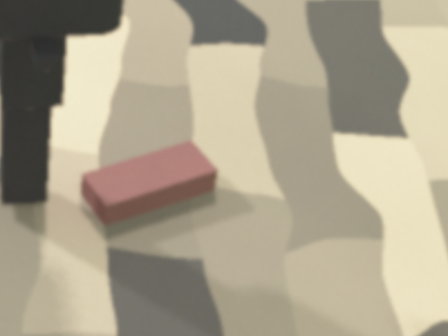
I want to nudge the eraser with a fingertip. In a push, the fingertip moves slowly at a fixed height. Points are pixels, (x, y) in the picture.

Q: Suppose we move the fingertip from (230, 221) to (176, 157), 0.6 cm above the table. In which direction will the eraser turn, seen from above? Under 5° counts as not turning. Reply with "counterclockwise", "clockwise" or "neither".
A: counterclockwise
